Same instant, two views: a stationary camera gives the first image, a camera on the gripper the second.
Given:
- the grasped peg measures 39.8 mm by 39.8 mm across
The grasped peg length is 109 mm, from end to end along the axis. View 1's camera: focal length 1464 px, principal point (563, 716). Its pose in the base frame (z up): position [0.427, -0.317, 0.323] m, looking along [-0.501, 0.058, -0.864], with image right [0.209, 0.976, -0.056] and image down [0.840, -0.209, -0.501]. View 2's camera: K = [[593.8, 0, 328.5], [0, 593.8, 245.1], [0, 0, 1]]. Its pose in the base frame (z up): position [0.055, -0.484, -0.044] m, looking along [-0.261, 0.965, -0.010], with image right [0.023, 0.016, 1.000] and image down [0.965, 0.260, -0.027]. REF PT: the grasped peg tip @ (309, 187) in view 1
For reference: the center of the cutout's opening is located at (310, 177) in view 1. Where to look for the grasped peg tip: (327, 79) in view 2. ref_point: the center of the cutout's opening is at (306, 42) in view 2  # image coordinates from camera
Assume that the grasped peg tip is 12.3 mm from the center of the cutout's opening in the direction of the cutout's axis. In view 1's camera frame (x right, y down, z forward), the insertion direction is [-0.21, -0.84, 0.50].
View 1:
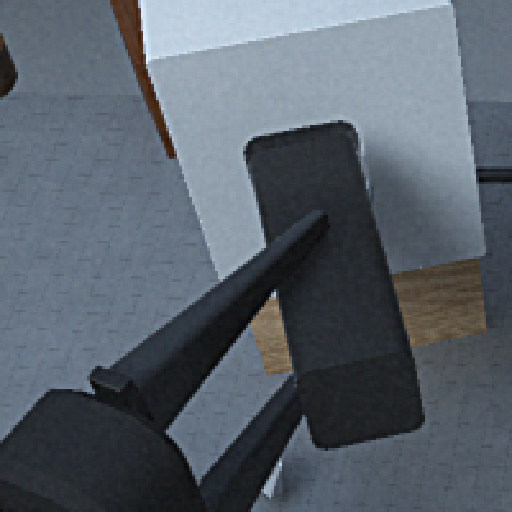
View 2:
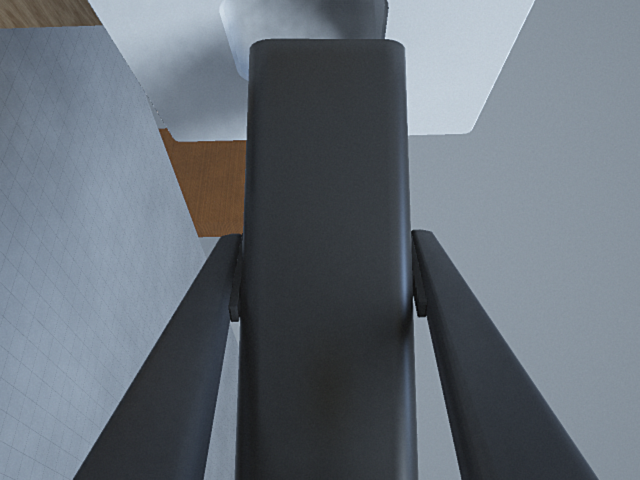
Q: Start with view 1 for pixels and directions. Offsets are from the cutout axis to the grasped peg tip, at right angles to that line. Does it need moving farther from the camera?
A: Yes.

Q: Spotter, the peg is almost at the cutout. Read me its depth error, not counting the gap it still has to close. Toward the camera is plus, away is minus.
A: +6 mm
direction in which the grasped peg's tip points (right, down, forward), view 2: [0.00, -0.97, 0.22]
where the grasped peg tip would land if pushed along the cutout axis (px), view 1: (305, 165)
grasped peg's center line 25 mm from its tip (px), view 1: (321, 233)
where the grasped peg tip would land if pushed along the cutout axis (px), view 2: (326, 40)
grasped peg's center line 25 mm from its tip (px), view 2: (327, 164)

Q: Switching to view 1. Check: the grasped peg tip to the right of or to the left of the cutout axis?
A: left

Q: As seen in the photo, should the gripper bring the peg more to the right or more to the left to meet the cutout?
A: It should bring it more to the right.
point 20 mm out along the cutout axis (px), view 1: (317, 212)

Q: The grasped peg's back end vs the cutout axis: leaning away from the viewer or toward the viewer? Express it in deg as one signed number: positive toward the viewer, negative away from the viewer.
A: -1

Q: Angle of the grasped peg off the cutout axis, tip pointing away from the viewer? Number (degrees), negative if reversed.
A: -1

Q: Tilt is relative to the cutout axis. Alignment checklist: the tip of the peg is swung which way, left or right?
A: left
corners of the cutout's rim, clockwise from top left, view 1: (242, 141), (355, 119), (374, 211), (268, 231)

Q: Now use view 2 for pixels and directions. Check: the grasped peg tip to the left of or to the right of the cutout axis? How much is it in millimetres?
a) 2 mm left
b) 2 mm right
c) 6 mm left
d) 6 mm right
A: d

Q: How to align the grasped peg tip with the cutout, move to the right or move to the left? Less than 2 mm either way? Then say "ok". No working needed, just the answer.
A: left

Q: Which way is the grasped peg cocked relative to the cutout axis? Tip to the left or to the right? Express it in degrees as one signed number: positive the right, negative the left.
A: 1
